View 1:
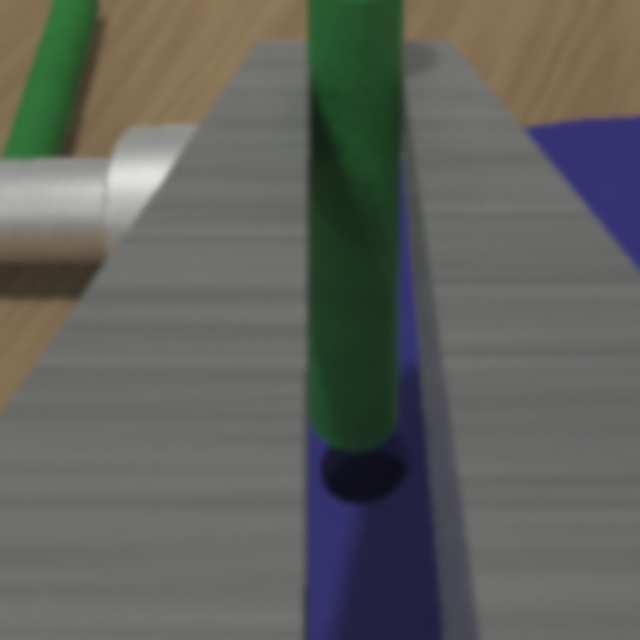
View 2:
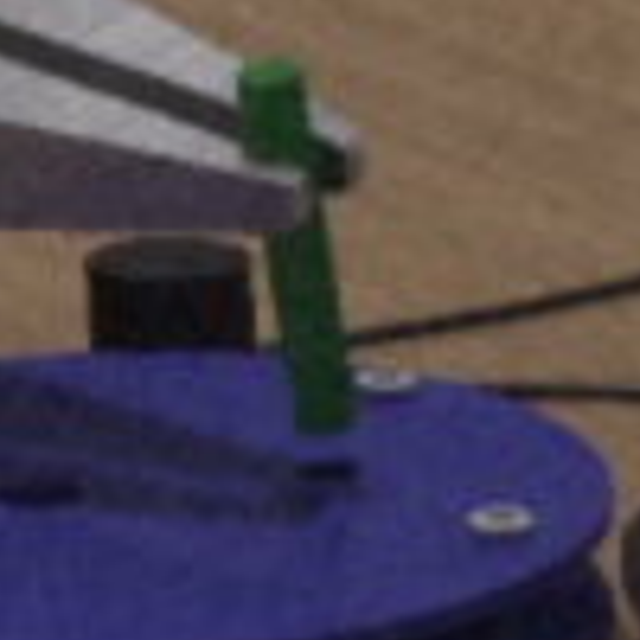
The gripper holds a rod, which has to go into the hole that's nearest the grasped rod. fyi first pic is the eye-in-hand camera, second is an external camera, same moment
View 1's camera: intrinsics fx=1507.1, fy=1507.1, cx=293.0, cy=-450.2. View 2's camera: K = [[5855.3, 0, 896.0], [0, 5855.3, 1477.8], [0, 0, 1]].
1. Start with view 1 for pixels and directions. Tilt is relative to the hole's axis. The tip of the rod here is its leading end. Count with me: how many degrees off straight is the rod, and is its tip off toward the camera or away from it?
2 degrees, away from the camera.
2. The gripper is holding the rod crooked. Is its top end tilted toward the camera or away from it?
toward
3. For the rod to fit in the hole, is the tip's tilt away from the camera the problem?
Yes
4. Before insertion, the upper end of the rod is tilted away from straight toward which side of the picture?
Right
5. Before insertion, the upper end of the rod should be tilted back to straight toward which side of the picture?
Left
